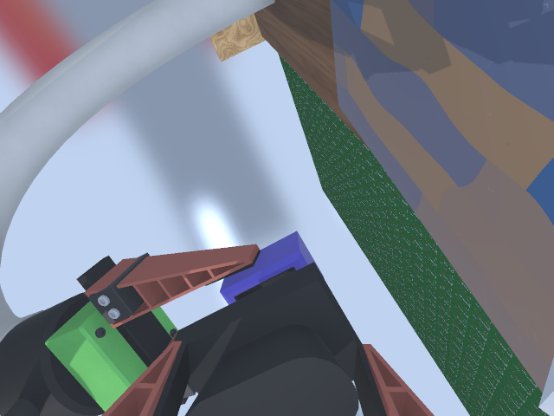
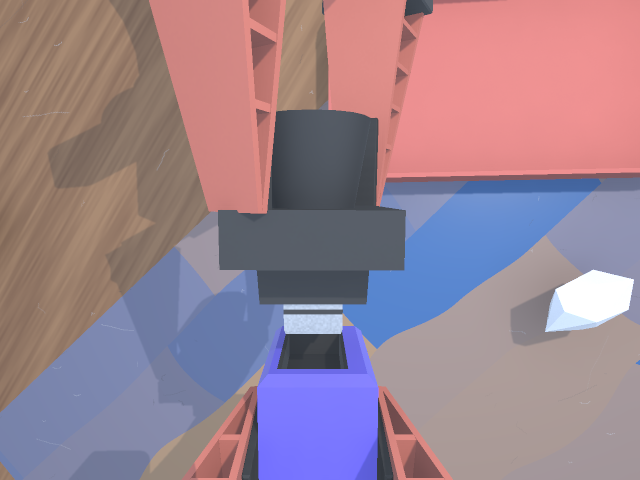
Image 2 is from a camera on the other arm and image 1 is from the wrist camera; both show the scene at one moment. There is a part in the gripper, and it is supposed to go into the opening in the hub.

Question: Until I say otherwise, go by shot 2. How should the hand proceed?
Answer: It's lined up and straight, so slide it straight in.
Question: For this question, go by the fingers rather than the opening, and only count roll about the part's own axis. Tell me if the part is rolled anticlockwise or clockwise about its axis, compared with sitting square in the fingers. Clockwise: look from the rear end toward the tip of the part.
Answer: anticlockwise
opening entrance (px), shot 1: (273, 297)
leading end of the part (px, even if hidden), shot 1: (272, 308)
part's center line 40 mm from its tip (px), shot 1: (269, 388)
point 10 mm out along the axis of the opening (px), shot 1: (272, 311)
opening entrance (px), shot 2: (313, 346)
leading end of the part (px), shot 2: (313, 318)
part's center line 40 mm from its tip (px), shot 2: (313, 167)
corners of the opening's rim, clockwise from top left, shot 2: (289, 330), (339, 330), (344, 367), (280, 367)
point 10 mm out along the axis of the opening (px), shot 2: (313, 310)
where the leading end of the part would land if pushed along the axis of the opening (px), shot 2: (314, 346)
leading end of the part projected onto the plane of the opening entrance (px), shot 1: (273, 298)
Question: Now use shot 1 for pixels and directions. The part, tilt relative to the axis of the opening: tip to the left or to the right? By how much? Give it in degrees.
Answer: left, 0.1 degrees
